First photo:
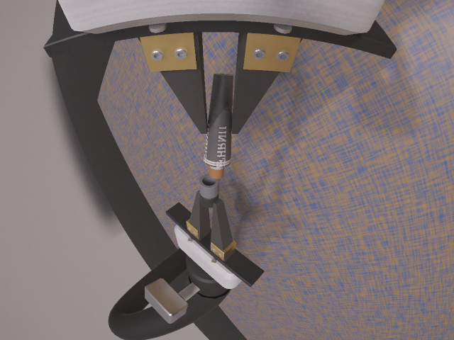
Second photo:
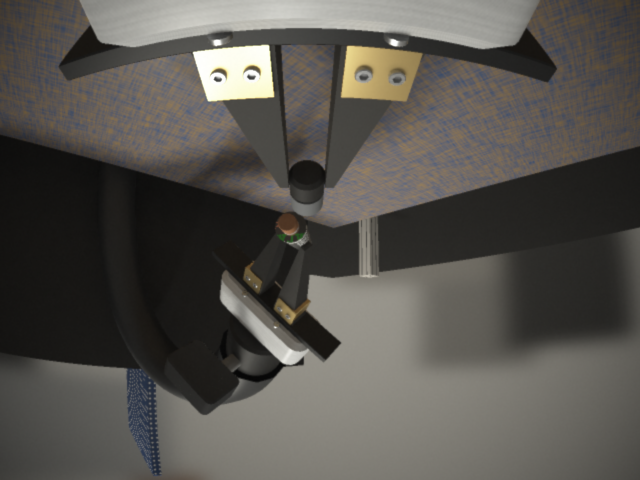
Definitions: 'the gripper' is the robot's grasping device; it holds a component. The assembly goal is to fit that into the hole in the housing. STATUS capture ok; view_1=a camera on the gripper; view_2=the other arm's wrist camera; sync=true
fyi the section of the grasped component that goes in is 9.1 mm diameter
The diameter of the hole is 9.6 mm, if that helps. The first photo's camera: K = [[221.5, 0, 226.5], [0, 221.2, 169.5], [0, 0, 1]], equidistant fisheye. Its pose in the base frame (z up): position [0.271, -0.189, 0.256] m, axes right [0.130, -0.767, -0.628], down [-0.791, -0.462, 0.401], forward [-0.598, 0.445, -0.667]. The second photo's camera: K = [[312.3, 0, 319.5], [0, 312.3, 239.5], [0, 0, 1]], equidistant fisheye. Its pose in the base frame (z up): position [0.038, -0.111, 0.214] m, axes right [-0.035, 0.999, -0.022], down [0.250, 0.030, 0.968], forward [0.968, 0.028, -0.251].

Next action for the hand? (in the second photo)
Tilt the component's rear end 8.0 deg to the left and 10.2 deg nearer to the camera, pivoting on its tip. Shift the component 10.0 mm to the right and 2.5 mm further from the camera. Then guide it straight in.
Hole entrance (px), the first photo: (209, 180)
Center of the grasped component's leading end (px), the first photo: (216, 175)
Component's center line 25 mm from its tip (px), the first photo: (218, 138)
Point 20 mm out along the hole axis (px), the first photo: (209, 158)
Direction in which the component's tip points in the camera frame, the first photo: [-0.08, 0.87, 0.50]
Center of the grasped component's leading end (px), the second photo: (286, 222)
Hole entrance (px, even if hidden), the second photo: (306, 202)
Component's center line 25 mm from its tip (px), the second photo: (295, 232)
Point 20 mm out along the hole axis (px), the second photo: (306, 221)
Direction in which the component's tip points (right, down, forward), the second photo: [-0.09, -0.19, -0.98]
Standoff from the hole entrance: 14.2 mm
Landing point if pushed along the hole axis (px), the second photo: (285, 208)
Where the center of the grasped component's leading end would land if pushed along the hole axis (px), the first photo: (216, 190)
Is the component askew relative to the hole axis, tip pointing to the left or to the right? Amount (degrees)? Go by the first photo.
Left, 2.2 deg
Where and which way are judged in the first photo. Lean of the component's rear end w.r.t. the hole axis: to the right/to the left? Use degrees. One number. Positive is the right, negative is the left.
2.2
